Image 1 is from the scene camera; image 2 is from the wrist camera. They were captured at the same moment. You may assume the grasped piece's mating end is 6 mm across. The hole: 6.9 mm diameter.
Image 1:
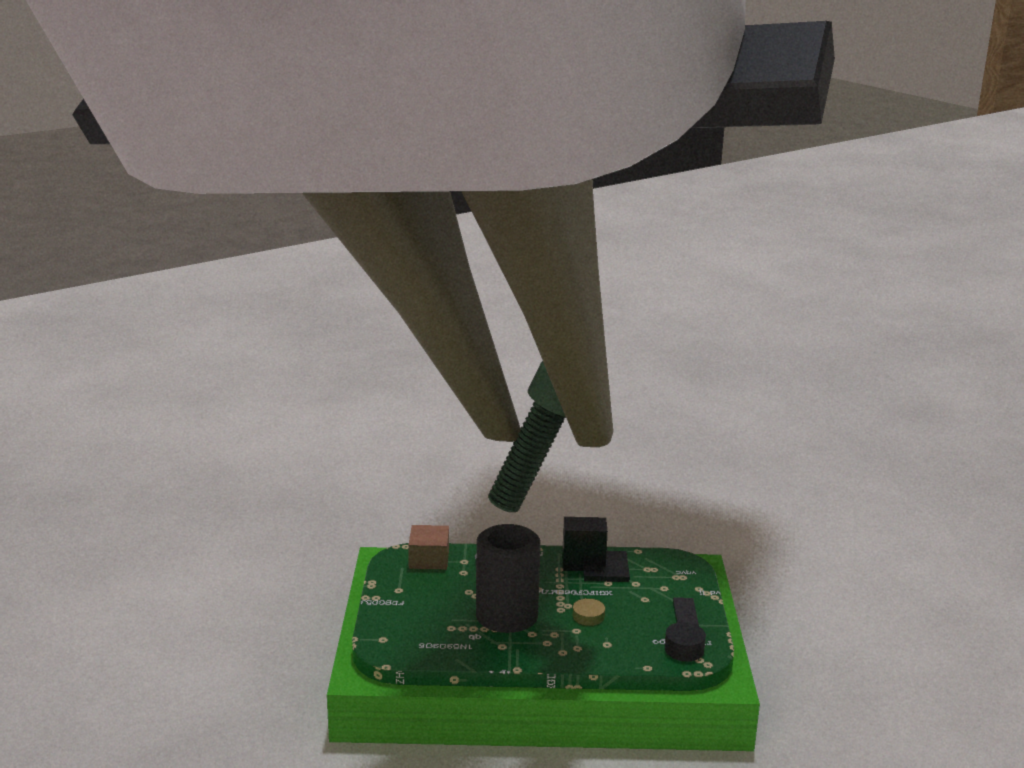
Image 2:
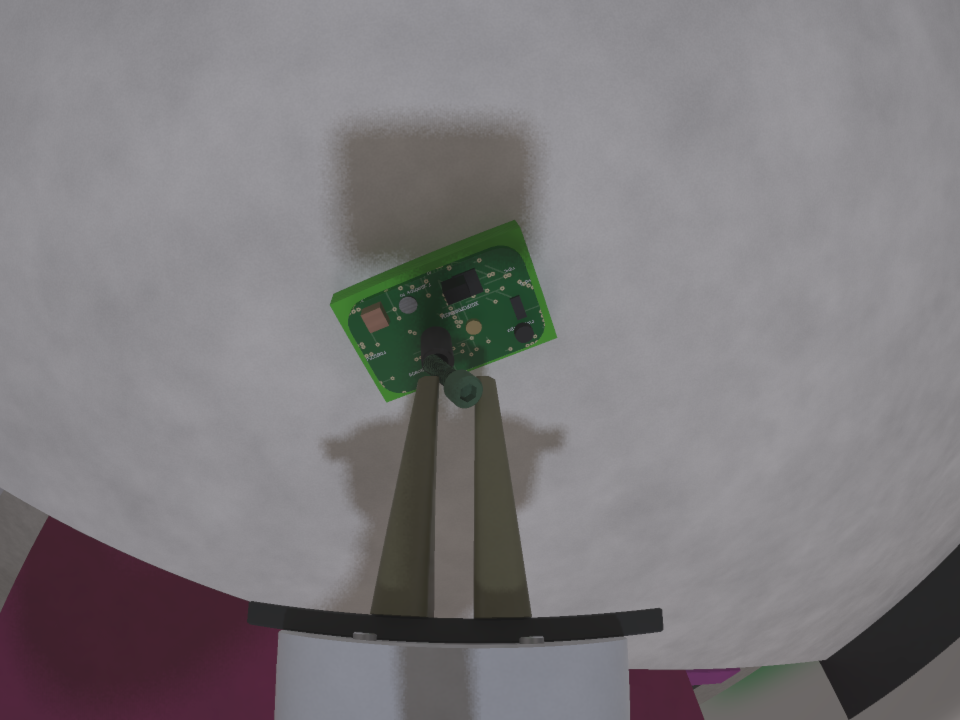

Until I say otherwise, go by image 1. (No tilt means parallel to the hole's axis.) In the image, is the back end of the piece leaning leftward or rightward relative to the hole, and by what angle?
Rightward, 23°

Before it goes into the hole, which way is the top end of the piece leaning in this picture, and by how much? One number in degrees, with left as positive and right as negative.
-23°

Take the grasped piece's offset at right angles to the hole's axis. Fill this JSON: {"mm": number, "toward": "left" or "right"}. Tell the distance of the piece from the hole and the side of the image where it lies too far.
{"mm": 1, "toward": "left"}

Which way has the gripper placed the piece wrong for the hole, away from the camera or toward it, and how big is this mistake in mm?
Away from the camera, 3 mm.

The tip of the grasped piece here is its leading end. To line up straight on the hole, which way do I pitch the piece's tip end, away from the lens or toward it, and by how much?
Away from the lens, 3°
